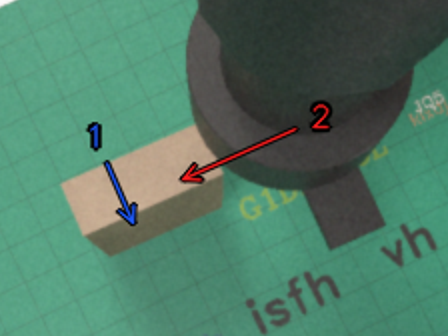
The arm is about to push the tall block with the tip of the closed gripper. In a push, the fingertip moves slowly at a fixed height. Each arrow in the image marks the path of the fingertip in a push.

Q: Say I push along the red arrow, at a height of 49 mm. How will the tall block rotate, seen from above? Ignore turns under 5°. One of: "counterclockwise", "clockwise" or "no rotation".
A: no rotation
